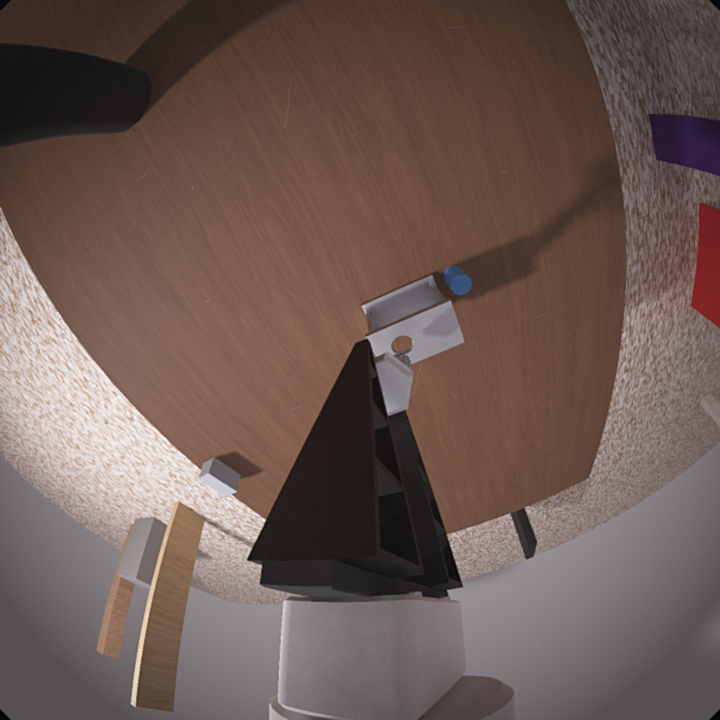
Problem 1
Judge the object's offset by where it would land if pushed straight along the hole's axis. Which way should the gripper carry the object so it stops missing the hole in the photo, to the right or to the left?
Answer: It should carry it to the right.

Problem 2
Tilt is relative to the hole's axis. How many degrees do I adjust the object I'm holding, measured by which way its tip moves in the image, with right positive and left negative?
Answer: -6°

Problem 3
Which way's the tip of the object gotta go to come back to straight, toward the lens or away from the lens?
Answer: Toward
